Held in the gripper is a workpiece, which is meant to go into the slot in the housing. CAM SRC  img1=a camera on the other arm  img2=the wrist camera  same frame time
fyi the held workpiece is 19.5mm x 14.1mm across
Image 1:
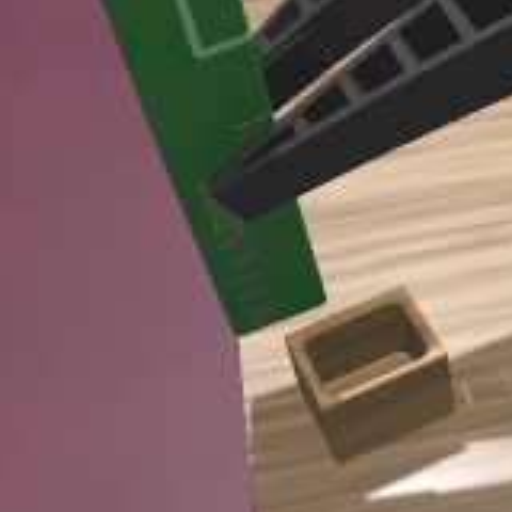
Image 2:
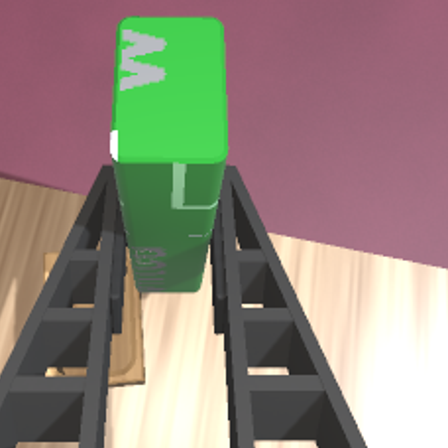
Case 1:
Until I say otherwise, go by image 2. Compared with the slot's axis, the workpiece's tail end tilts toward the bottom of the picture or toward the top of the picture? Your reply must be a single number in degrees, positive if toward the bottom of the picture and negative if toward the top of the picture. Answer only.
-2
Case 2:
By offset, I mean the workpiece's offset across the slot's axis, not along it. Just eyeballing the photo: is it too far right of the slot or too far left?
It's too far right.
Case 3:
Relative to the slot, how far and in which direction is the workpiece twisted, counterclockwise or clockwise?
It's twisted 5° clockwise.
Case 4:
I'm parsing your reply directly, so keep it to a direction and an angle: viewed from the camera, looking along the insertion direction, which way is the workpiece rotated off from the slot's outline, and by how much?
clockwise 5°
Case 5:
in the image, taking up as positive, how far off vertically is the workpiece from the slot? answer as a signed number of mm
+13.2 mm
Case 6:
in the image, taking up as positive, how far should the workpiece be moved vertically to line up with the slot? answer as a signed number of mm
-13.2 mm
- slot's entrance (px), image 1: (363, 343)
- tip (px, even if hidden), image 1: (273, 297)
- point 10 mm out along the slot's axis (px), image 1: (356, 310)
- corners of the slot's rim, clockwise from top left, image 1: (298, 338), (397, 295), (431, 350), (328, 395)
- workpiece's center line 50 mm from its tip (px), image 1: (206, 105)
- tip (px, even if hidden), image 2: (168, 244)
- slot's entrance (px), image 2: (91, 313)
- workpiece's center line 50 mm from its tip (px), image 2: (169, 171)
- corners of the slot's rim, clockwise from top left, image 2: (54, 262), (127, 256), (132, 368), (53, 376)
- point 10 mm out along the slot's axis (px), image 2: (87, 308)
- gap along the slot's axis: 3.5 mm
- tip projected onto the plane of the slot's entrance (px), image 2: (168, 247)
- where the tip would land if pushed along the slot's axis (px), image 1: (276, 309)
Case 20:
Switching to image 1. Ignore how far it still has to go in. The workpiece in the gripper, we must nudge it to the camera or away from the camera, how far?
To the camera, 14.7 mm.
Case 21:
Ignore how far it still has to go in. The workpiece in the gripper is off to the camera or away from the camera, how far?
Away from the camera, 14.7 mm.
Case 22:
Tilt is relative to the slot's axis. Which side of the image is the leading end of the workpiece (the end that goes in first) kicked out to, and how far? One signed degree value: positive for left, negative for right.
-2°
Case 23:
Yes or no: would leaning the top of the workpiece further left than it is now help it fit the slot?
no
